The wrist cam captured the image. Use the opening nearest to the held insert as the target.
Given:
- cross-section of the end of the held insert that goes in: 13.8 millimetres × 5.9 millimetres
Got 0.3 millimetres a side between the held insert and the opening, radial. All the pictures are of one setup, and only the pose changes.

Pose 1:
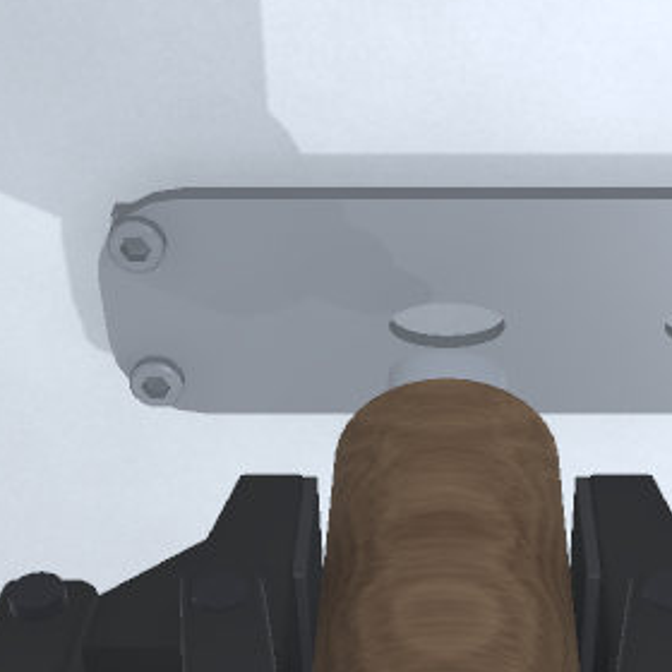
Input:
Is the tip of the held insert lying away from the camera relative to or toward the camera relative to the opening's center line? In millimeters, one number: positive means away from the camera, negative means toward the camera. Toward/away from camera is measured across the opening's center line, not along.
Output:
0.0
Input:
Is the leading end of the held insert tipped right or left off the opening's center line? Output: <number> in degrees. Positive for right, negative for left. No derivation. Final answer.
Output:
0.1
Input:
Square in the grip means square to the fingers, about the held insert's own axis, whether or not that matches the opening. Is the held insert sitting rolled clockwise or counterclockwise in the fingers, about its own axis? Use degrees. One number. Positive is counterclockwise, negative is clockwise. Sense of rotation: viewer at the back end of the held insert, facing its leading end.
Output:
0.0
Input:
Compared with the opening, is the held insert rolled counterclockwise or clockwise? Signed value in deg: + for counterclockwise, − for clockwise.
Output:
0.0
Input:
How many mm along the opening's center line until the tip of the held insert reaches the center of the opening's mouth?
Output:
10.1 mm

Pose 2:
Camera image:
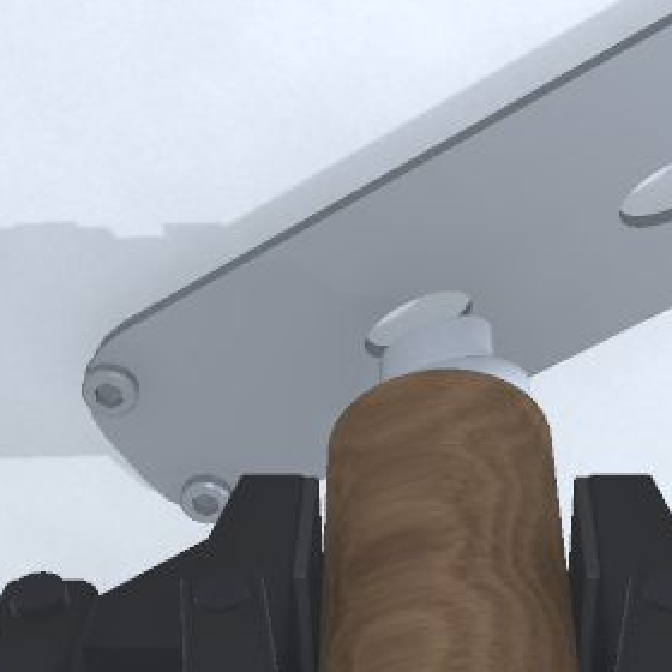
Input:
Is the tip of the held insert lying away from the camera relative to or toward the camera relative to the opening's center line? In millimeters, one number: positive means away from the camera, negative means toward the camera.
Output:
-0.3
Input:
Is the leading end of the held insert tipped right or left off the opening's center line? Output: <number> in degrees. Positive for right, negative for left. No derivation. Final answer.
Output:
-2.1
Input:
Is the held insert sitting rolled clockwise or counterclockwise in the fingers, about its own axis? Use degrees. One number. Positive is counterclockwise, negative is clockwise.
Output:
24.0
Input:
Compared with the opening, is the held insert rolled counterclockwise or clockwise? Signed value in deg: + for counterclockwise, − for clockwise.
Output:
-6.9
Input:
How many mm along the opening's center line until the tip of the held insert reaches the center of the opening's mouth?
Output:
4.0 mm

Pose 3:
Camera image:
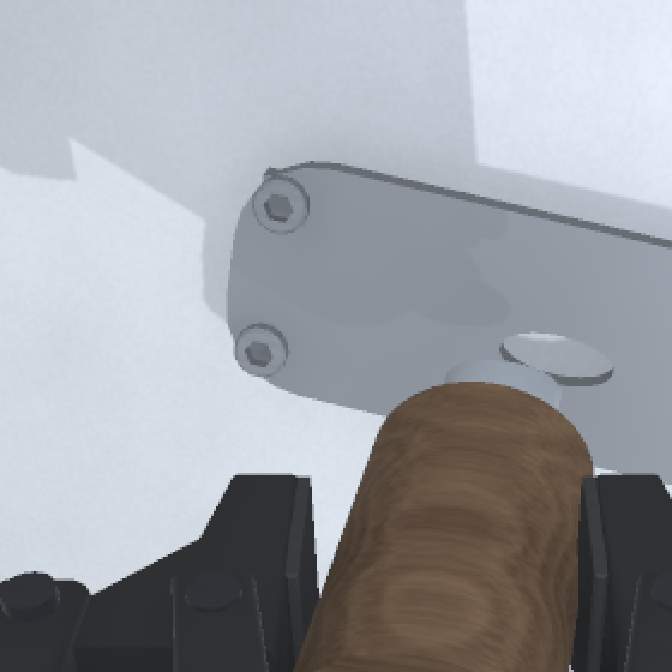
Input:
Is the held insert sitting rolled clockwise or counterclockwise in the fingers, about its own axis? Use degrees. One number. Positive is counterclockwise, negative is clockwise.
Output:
-3.7
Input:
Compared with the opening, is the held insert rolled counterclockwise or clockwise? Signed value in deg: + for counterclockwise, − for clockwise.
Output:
5.8
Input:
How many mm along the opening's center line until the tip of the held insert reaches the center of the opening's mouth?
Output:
9.6 mm

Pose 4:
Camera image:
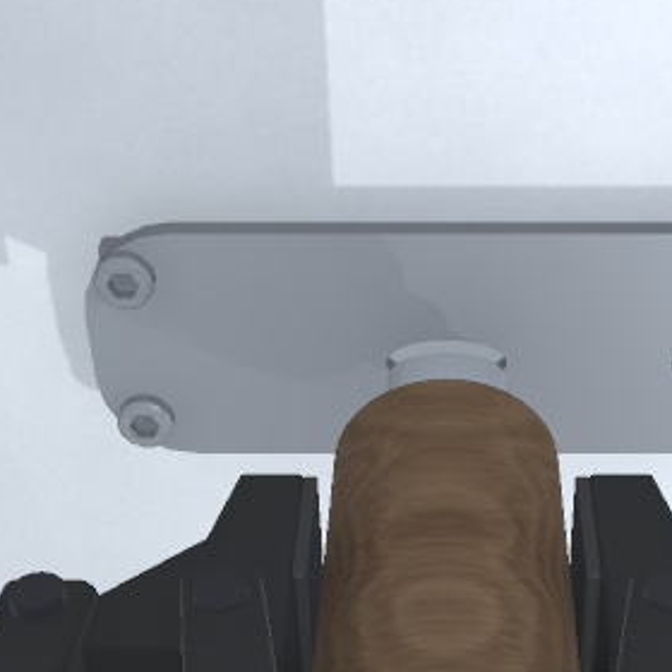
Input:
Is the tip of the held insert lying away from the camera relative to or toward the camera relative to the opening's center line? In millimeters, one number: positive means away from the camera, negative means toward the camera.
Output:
0.0
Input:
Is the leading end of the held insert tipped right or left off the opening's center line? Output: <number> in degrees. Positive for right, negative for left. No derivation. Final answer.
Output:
0.0
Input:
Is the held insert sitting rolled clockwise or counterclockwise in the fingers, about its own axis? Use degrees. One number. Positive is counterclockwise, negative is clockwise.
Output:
0.0
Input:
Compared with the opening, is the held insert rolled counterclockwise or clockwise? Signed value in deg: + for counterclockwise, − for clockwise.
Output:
0.0
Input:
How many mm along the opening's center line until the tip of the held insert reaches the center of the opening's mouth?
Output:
2.0 mm

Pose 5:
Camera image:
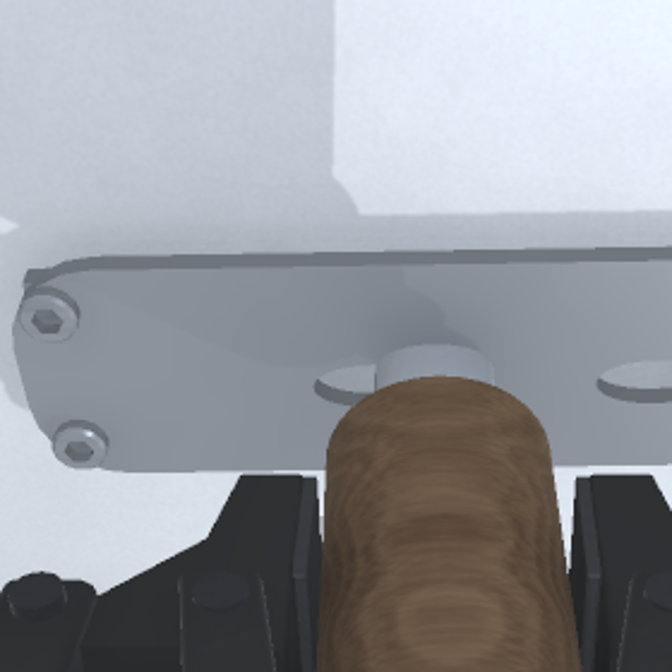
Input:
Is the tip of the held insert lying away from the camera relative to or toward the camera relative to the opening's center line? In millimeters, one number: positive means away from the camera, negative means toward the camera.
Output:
-5.0
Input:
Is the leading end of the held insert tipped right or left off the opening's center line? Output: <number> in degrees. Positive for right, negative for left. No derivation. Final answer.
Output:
-1.8
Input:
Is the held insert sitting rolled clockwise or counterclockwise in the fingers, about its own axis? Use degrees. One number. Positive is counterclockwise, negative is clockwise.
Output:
0.0
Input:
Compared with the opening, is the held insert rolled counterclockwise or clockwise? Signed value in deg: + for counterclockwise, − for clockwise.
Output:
-1.1
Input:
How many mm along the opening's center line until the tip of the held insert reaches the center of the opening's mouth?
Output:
1.6 mm
